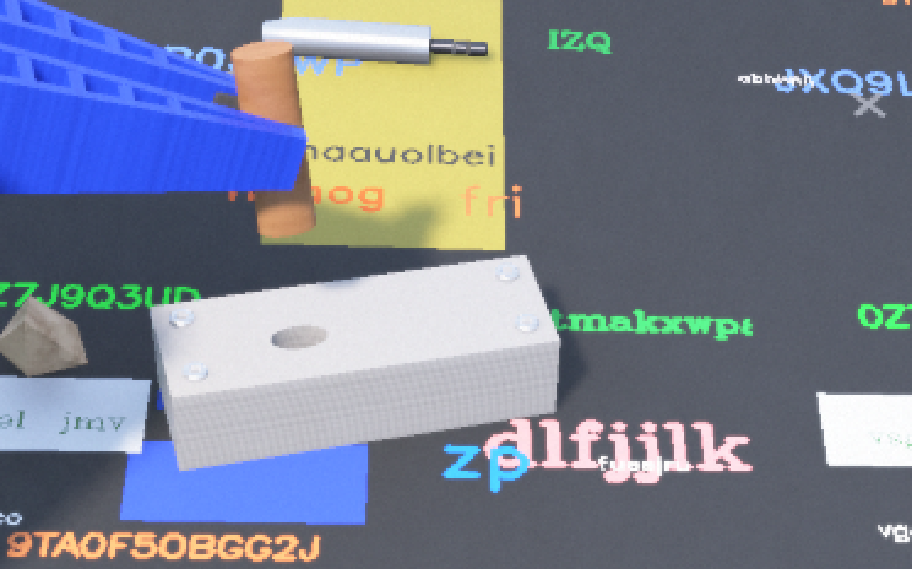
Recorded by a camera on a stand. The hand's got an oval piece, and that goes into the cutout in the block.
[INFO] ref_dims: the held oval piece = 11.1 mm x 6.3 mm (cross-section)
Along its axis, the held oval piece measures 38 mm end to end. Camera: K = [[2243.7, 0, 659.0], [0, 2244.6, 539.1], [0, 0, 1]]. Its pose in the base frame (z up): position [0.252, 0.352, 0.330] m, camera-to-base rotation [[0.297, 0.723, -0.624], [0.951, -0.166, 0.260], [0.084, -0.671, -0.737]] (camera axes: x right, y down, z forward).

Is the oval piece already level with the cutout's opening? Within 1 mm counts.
no
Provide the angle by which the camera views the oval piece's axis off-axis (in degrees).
57 degrees
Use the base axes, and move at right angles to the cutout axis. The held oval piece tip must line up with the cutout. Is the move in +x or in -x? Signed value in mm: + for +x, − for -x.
-0.6
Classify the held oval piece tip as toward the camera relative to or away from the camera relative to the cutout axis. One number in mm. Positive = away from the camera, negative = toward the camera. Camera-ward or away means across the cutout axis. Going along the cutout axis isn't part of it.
-0.8
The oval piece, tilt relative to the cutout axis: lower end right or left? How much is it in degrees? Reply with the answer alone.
right, 5 degrees
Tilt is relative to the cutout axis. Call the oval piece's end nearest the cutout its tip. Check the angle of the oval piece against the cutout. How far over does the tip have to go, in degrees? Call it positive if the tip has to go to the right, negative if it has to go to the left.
-5°
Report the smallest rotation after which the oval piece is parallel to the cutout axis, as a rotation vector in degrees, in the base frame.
[-4, 8, 0]
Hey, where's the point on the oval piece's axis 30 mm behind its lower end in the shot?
(267, 87)
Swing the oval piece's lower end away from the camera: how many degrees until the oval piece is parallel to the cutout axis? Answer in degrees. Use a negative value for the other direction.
7
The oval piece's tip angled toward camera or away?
toward
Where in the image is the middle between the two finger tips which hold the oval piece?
(291, 143)
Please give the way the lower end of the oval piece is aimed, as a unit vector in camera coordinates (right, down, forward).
[0.02, 0.75, 0.66]
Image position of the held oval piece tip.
(288, 227)
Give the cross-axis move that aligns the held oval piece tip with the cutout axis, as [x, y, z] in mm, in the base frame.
[-0.6, 1.3, 0.0]
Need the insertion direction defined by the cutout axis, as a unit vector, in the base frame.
[0.00, 0.00, -1.00]
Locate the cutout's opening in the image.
(299, 337)
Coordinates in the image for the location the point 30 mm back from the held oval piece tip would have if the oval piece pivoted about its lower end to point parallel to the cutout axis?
(281, 98)
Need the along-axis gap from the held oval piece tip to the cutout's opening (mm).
29.2 mm
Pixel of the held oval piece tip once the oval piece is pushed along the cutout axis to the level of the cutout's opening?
(293, 340)
